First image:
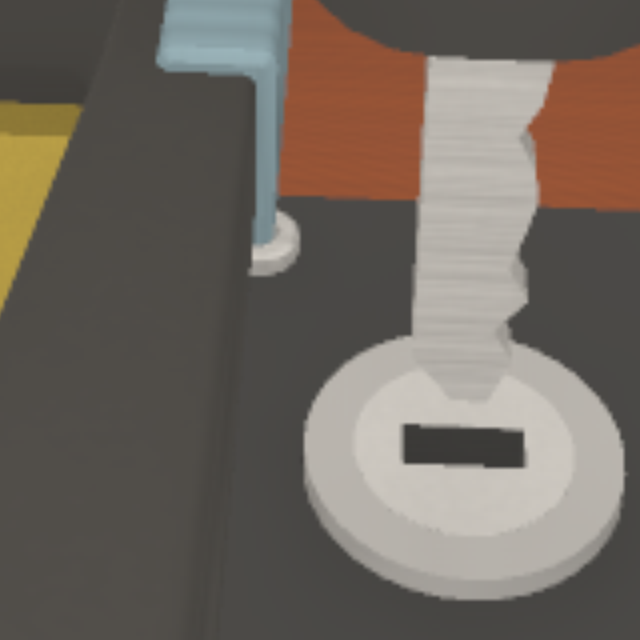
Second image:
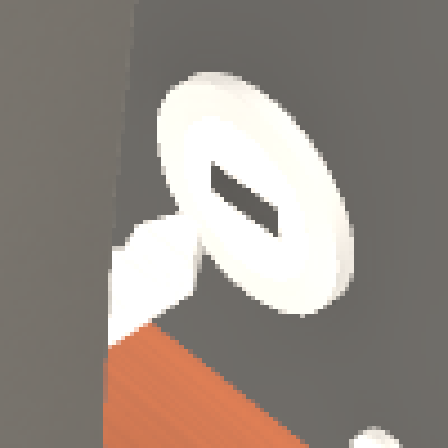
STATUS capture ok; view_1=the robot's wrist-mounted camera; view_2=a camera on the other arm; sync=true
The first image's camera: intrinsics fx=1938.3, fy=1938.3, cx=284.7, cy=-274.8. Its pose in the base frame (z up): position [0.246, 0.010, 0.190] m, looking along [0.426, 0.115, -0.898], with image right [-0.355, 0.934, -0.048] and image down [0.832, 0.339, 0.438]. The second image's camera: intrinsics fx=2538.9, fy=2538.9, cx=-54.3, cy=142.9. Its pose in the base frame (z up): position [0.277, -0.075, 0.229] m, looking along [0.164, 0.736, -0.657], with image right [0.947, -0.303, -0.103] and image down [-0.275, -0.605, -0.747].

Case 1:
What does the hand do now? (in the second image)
It's lined up and straight, so guide it straight in.
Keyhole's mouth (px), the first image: [463, 446]
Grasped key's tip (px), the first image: [468, 383]
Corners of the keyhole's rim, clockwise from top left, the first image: [402, 424], [523, 430], [526, 469], [402, 463]
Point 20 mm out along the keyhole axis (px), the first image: [484, 169]
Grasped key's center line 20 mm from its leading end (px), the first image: [490, 95]
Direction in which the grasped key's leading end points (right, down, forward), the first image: [-0.02, 0.90, 0.44]
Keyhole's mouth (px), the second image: [244, 199]
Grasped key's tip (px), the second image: [192, 232]
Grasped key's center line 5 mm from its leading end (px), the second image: [137, 268]
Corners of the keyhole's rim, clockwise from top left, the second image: [209, 159], [278, 208], [279, 240], [211, 190]
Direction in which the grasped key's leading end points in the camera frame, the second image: [0.79, -0.46, 0.40]
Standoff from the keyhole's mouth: 5 mm
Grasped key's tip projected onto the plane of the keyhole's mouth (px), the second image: [244, 199]
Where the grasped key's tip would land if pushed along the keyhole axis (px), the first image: [463, 446]
